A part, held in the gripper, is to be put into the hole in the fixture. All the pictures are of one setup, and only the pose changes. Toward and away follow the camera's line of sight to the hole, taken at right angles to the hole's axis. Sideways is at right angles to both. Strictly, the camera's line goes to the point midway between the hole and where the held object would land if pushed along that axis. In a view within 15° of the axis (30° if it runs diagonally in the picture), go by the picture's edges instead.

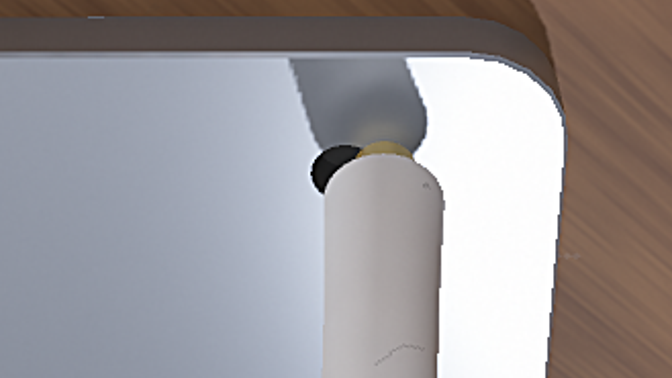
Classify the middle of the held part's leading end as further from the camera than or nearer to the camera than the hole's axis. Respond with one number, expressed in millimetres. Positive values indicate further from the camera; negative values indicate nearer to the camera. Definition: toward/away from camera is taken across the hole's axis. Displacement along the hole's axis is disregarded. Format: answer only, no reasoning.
-1
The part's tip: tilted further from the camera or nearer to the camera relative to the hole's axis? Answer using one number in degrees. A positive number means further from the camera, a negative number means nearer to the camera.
0
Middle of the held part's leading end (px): (385, 165)

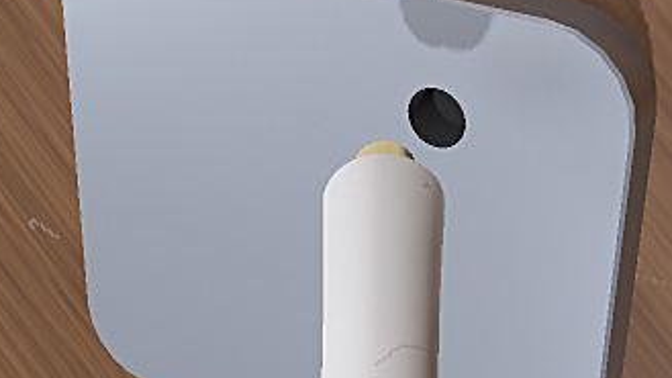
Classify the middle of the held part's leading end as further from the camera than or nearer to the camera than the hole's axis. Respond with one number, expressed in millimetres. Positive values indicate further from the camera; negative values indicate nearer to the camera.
-1
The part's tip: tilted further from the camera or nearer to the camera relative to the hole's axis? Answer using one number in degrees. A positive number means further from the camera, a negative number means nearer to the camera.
15
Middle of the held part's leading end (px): (385, 165)

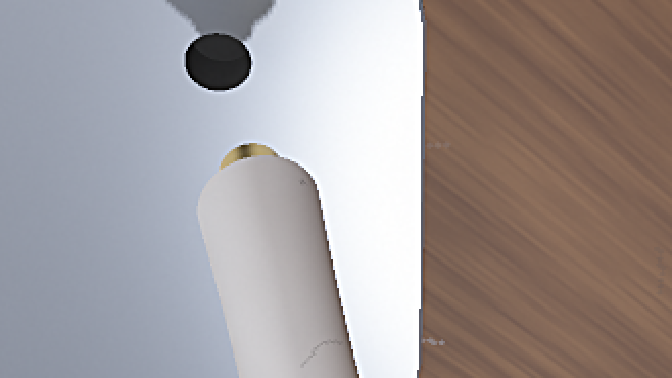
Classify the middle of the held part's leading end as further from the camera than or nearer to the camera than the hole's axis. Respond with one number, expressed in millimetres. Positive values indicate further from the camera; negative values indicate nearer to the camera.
4
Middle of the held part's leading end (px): (250, 168)

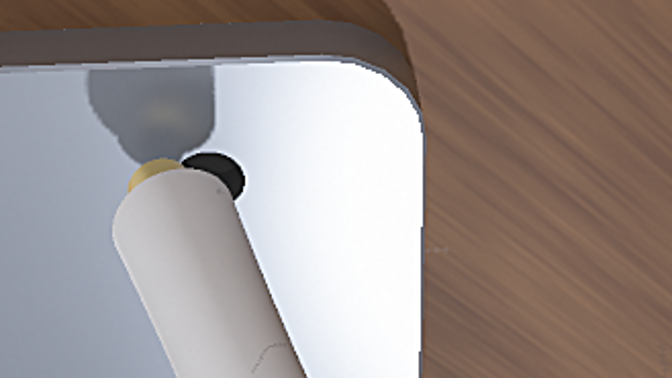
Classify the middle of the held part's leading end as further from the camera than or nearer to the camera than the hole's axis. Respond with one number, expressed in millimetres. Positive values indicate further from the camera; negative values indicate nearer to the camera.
-1
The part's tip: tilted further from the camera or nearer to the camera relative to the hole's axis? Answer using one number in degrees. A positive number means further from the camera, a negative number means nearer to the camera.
4
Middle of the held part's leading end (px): (158, 184)

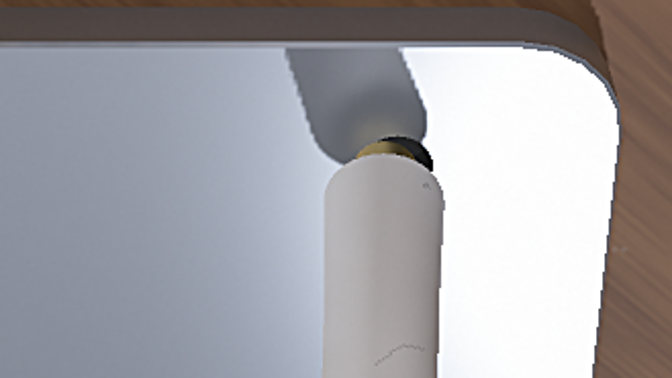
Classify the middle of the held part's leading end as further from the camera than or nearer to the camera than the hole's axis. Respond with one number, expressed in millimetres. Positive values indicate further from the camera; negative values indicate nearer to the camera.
0
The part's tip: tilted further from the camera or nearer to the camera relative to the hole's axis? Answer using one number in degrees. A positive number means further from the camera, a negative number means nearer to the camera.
0
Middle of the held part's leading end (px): (385, 165)

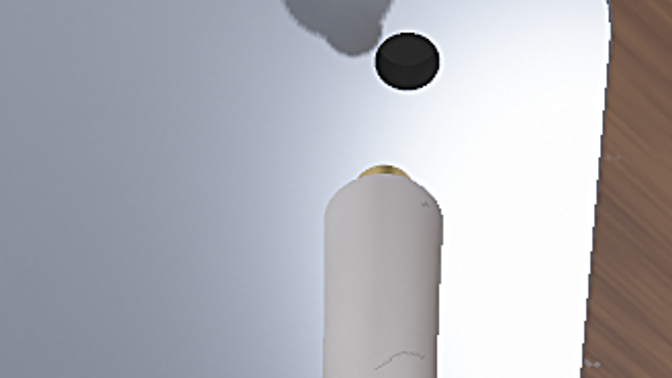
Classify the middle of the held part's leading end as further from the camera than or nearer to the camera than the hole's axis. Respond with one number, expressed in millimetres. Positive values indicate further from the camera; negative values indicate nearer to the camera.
7
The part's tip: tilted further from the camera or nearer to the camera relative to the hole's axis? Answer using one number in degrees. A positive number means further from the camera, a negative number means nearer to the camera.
0
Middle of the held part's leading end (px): (384, 189)

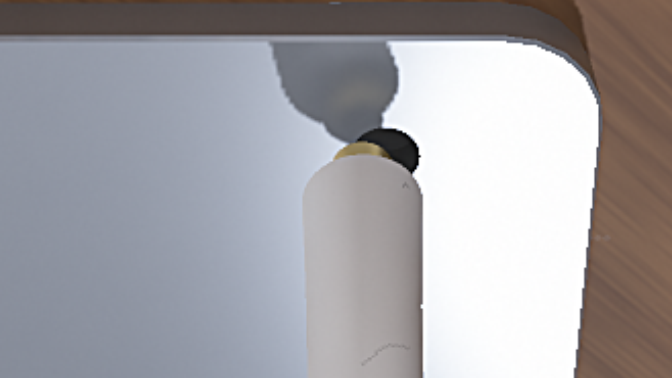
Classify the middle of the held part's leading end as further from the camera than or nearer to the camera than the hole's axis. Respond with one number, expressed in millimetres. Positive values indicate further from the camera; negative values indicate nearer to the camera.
-1
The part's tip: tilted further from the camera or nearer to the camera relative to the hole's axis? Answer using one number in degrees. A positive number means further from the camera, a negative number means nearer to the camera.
0
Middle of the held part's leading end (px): (362, 166)

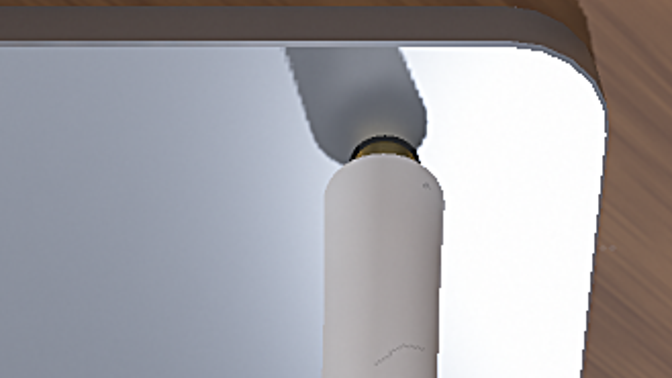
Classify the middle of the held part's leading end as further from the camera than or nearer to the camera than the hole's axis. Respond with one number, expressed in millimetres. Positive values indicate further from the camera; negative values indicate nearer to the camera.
0
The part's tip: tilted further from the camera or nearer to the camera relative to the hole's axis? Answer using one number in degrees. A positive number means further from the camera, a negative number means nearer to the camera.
0
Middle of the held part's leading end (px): (385, 165)
